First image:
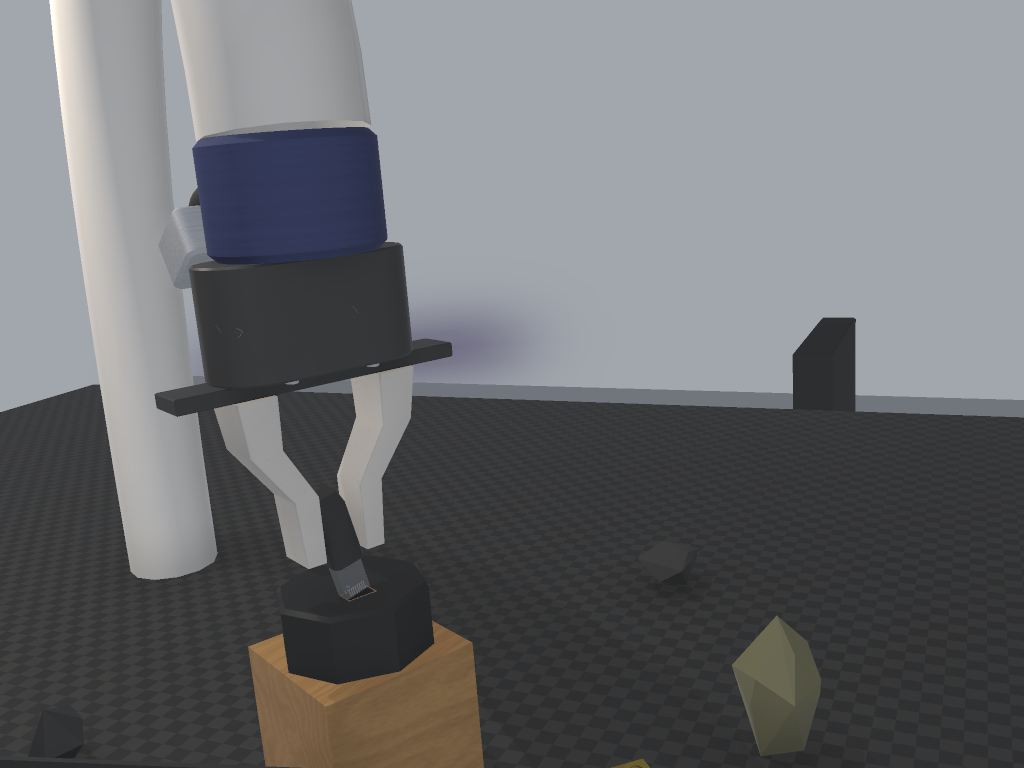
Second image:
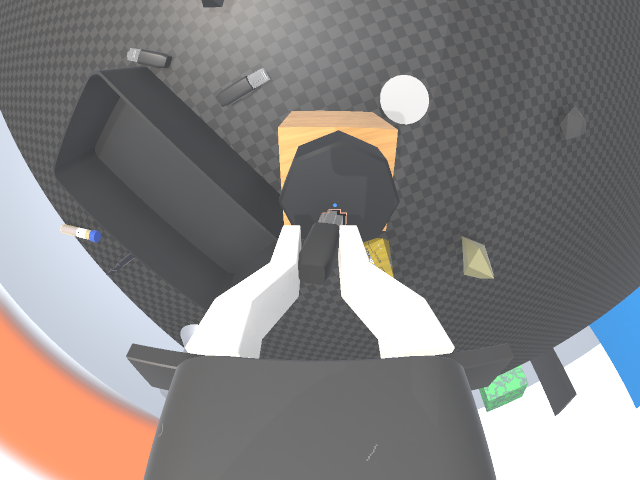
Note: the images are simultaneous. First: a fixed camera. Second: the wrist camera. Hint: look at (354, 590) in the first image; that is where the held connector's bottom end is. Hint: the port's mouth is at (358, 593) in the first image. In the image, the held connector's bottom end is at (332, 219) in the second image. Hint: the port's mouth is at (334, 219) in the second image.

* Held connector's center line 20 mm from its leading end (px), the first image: (339, 549)
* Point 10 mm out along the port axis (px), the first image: (355, 570)
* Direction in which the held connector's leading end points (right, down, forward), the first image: [0.24, 0.90, 0.35]
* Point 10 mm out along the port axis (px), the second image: (335, 228)
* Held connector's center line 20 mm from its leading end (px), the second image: (324, 239)
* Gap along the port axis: 1.4 mm
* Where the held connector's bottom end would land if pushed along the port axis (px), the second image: (332, 218)
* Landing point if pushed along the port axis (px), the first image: (355, 593)
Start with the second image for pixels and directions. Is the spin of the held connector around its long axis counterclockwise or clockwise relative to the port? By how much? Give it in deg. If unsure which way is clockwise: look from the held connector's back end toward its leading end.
0°
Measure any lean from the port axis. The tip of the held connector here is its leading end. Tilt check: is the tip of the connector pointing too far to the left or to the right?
right
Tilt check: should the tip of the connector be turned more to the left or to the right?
left
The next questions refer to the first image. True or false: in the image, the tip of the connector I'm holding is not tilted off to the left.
True
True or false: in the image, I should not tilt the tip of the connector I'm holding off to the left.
False
